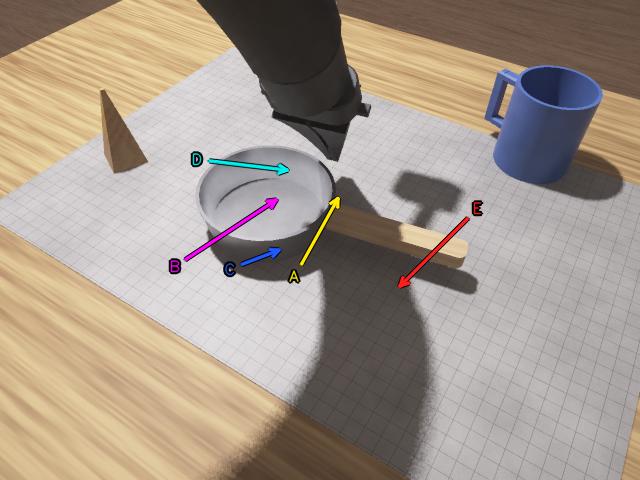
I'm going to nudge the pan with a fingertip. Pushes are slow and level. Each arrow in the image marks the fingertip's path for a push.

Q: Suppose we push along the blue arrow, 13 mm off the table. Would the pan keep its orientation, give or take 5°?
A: No
